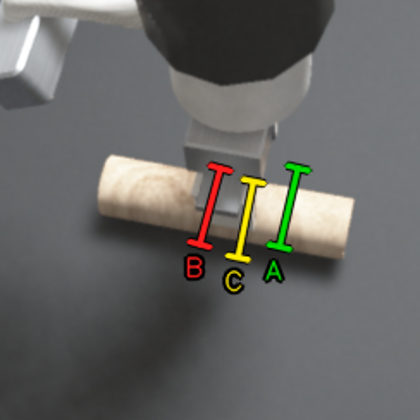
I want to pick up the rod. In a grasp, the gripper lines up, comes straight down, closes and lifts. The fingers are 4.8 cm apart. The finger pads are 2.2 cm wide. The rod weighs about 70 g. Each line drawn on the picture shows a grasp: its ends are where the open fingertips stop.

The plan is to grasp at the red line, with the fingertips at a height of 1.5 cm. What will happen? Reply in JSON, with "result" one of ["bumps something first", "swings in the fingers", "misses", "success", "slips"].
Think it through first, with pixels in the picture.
Open fingertips: (199, 244) and (220, 168)
Way in: clear.
The fingers overlap it by 1.8 cm from their tips.
Width at the pads: 3.2 cm
Once gripped, the pads press on it head-on.
Weight: about 70 g
Center of mass: (226, 207), 0.9 cm horizontally from the middle of where it's gripped
The pads can hold that.
Answer: {"result": "success"}
